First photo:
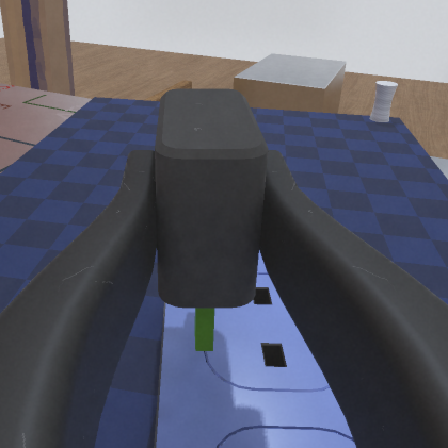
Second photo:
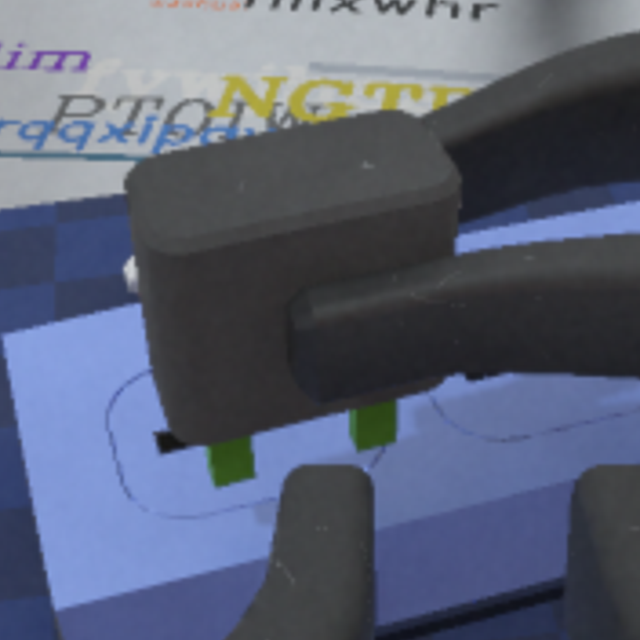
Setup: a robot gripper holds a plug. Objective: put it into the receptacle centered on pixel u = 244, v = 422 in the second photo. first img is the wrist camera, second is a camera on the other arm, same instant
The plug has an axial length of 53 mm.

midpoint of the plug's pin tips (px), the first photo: x=201, y=309

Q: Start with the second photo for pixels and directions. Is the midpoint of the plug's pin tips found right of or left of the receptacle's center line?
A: right

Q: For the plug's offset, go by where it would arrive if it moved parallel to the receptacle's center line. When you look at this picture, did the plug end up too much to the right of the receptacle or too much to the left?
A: right
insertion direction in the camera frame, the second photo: [-0.01, 0.65, 0.76]

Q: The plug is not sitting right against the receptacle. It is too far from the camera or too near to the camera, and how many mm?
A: Too near to the camera, by 17 mm.

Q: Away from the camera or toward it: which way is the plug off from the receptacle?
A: toward
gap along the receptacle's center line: 9 mm

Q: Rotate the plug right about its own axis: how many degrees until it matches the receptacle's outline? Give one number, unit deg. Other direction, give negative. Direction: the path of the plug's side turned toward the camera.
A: -1.3
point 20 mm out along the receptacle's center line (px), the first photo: x=274, y=262
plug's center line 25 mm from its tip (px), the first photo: x=203, y=226
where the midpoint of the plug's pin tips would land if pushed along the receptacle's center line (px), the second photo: x=305, y=496
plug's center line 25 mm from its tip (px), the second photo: x=297, y=334

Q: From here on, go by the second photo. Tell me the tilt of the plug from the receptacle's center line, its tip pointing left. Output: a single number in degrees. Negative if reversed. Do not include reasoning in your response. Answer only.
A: 0.7

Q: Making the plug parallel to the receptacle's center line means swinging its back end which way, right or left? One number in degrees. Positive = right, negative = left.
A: -0.7
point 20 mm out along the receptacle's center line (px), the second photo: x=235, y=330
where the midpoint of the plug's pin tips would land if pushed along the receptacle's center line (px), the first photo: x=200, y=334
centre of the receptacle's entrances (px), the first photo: x=266, y=322
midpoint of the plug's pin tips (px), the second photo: x=303, y=458

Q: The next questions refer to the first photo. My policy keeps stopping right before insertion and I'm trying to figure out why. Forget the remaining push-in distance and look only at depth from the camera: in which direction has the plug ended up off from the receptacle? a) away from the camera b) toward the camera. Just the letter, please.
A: b
